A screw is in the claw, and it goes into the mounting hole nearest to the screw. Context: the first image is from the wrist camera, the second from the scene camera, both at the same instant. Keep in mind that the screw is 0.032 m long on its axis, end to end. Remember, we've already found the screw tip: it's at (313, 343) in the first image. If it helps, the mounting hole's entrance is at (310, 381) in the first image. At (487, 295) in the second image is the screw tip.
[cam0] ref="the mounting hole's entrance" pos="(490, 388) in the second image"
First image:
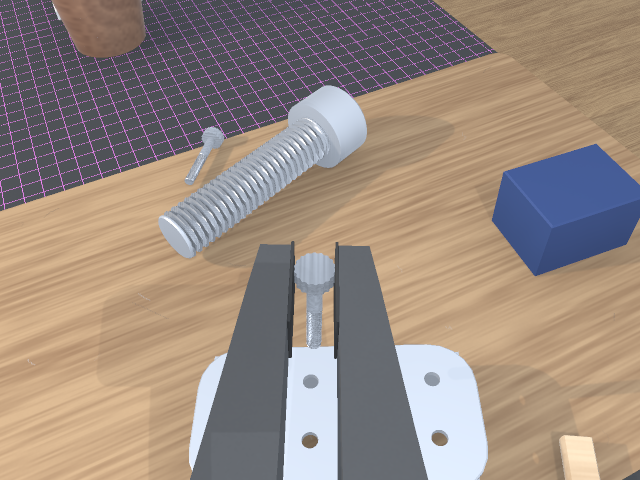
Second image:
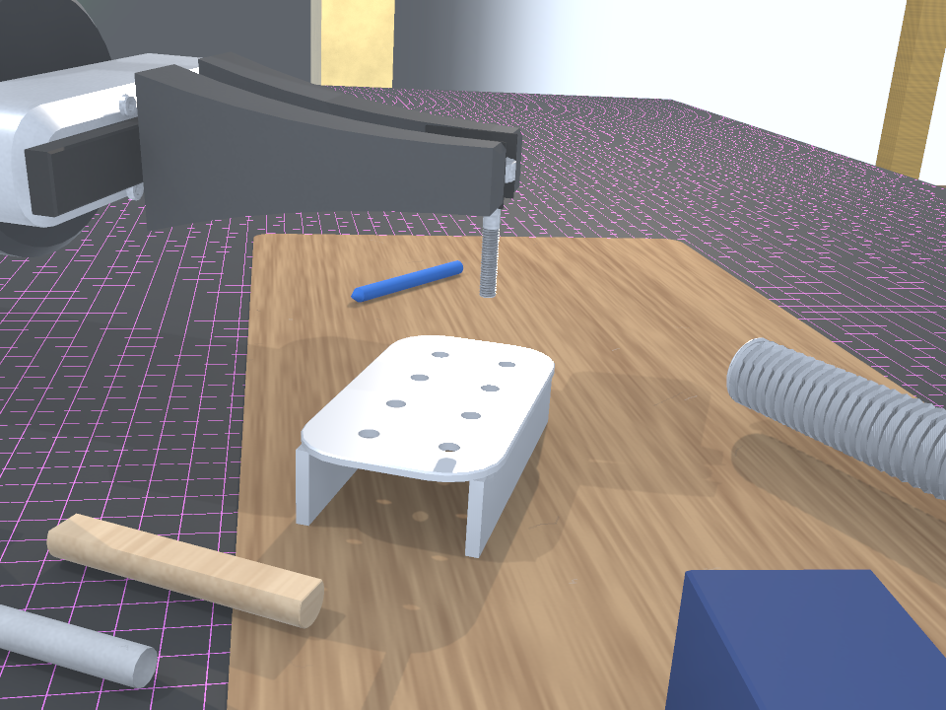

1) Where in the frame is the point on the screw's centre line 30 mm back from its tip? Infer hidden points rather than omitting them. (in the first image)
(314, 273)

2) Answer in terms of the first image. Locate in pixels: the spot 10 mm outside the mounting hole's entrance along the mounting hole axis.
(308, 364)

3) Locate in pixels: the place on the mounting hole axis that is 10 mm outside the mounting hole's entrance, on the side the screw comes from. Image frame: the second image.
(492, 349)

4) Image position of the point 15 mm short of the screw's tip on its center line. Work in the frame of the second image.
(490, 233)

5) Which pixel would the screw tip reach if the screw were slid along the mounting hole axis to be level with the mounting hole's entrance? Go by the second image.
(481, 390)

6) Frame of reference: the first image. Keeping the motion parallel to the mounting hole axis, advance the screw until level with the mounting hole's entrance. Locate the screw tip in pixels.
(317, 386)

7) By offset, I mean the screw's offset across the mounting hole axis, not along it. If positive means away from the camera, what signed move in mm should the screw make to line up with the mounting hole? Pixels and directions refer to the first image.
+2 mm

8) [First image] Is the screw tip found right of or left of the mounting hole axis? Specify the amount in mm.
Right, 2 mm

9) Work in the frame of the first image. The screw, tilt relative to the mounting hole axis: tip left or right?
Left

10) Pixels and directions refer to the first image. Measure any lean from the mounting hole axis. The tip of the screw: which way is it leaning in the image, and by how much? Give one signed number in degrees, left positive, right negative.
3°

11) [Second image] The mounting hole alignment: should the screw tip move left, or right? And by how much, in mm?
Right, 2 mm

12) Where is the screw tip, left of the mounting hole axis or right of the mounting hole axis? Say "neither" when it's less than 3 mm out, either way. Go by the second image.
neither
